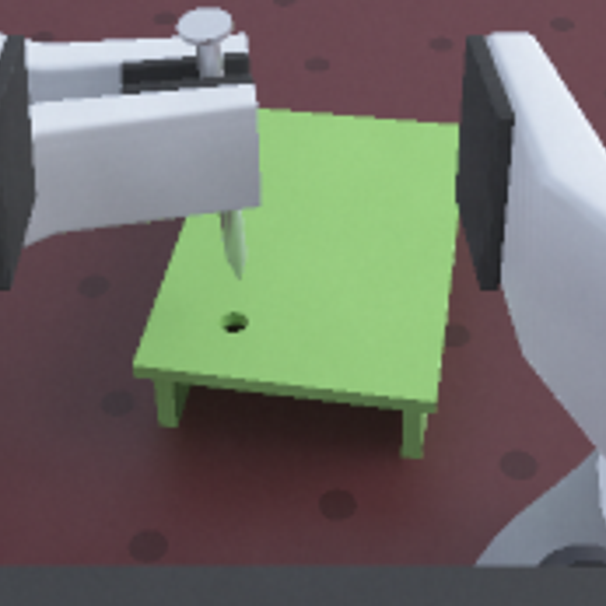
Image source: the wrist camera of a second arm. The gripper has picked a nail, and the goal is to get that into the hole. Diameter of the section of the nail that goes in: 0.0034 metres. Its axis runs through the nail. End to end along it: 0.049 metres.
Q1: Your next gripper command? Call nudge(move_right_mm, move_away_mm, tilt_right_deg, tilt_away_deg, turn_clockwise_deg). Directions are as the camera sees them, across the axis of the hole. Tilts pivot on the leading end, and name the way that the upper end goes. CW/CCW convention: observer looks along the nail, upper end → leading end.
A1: nudge(-1.3, -2.9, 3, 3, 0)
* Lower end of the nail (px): (239, 279)
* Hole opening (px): (233, 322)
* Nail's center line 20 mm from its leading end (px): (226, 183)
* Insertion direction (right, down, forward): [0.04, 0.83, 0.56]
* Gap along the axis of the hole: 6.4 mm
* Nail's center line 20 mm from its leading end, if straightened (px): (233, 178)
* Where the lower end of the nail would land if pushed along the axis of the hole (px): (241, 309)
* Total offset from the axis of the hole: 3.2 mm
